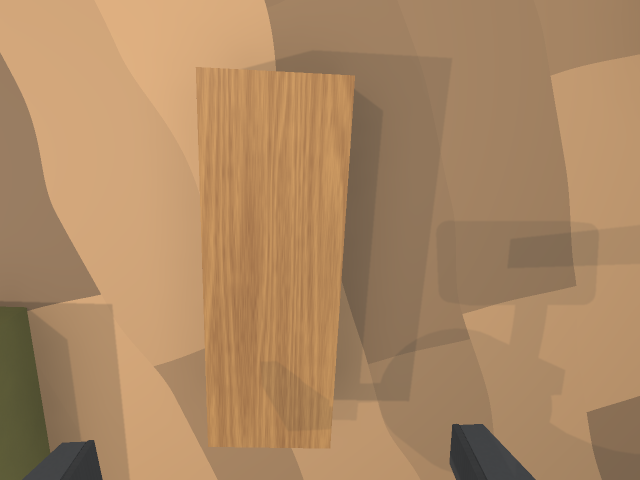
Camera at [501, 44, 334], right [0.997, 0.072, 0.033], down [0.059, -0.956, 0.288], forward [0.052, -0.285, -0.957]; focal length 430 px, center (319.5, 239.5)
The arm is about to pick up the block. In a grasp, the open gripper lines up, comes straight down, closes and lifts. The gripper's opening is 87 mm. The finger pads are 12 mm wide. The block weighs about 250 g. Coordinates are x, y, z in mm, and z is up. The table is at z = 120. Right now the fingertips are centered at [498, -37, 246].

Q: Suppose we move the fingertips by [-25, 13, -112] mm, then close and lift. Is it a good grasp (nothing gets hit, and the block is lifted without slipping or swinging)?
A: No.

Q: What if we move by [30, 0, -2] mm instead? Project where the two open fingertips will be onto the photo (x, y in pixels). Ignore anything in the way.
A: [224, 456] and [561, 441]
